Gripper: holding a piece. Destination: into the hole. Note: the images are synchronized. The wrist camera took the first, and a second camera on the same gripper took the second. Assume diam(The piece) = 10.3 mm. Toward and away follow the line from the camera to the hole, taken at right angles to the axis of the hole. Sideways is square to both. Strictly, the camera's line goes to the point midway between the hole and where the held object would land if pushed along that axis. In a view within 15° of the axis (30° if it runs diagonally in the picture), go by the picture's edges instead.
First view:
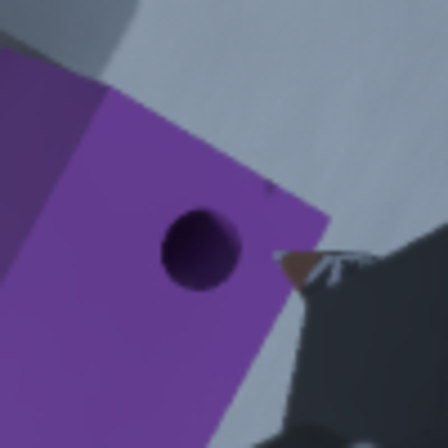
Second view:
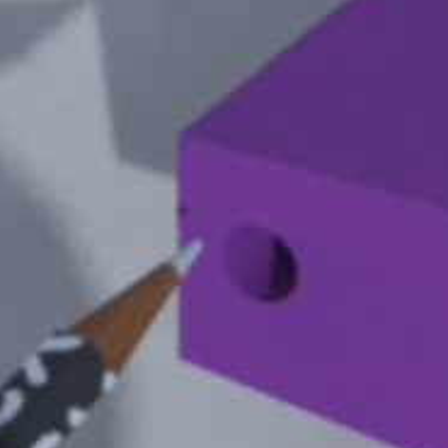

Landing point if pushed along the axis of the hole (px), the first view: (254, 243)

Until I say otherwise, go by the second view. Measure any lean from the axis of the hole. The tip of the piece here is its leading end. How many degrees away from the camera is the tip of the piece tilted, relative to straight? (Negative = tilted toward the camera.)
-5°

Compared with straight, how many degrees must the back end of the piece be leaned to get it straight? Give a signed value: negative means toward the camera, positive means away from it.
-5°

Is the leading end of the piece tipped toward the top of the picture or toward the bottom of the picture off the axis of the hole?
Up

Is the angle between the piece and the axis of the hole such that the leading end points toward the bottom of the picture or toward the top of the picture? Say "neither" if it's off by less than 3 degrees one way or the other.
Up
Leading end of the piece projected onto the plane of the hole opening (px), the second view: (233, 213)
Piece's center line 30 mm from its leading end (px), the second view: (41, 405)
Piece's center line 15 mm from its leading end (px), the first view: (318, 277)
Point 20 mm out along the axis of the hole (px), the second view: (159, 353)
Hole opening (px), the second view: (259, 264)
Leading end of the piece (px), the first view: (276, 255)
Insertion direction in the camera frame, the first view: [-0.55, -0.27, 0.79]

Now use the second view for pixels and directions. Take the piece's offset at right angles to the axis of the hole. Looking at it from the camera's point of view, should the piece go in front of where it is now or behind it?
behind

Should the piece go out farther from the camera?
Yes
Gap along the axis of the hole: 7.1 mm
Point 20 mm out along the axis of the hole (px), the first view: (265, 285)
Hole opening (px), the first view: (201, 250)
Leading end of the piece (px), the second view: (198, 243)
